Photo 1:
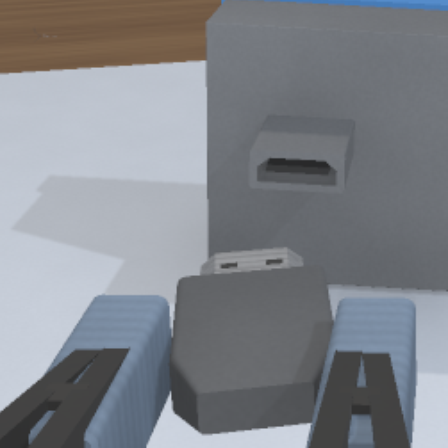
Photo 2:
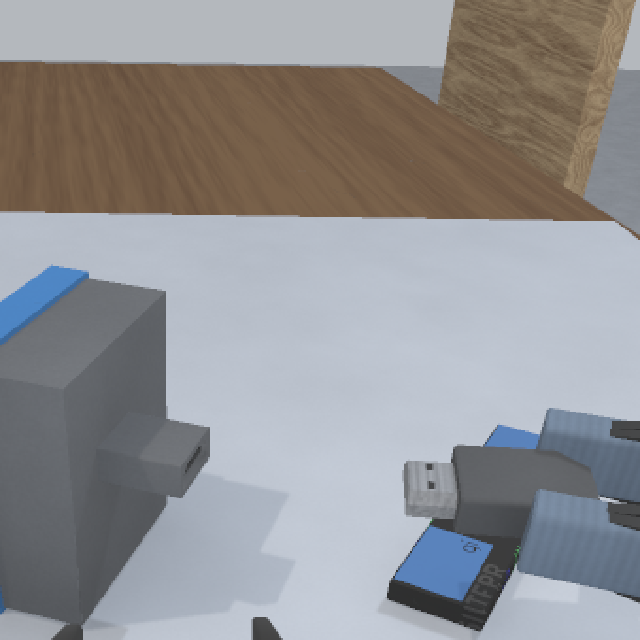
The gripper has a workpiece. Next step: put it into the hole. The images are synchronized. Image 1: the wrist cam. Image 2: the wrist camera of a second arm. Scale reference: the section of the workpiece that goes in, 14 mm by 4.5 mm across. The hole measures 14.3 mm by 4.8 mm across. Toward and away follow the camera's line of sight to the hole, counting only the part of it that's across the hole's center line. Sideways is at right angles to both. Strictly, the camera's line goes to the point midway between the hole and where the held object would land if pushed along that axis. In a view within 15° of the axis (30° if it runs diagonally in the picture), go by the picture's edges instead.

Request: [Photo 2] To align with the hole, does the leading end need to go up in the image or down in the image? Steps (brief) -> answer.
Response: Leading end at (405, 484), hole at (195, 462)
Gap along the axis ≈ 41.6 mm
Pushed straight in, it lands at (196, 443)
Its miss has a component of 18.1 px up in the image
Scale that way ≈ 5.11 px/mm
Offset = 18.1 / 5.11 = 3.5 mm
Answer: down
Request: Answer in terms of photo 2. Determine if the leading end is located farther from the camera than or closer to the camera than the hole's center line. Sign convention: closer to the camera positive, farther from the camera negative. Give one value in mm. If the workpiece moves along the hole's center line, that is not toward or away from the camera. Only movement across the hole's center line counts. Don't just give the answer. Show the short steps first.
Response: Photo 2: leading end at (405, 484), hole at (195, 462)
Photo 1: leading end at (251, 264), hole at (296, 171)
Let g be the gap along the axis, d the offset away from photo 2's camera, and s the offset downward in photo 2
s ≈ -3.5 mm
In photo 2 it looks 39.3 mm out along the axis: 0.96 g + 0.28 d = 39.3
In photo 1 it looks -1.3 mm across the axis (right is positive): 0.97 d - 0.23 s = -1.3
Solving: g = 41.6 mm, d = -2.2 mm
Answer: +2.2
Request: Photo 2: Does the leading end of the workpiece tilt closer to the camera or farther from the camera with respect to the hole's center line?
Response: closer
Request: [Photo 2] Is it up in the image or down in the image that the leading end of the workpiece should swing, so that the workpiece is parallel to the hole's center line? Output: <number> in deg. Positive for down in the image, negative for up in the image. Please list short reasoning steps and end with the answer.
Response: Leading end at (405, 484)
30 mm back along its center line: (568, 495)
If it were straight, that would be at (570, 516)
The difference has a component of 21.2 px up in the image
At about 5.57 px/mm, that's 21.2 / 5.57 = 3.8 mm
Its tail end leans asin(3.8 / 30) = 7° that way, so its leading end points down in the image
Answer: -7
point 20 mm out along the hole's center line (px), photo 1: (277, 221)
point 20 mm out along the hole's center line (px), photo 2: (292, 481)
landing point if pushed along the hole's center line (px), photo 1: (297, 150)
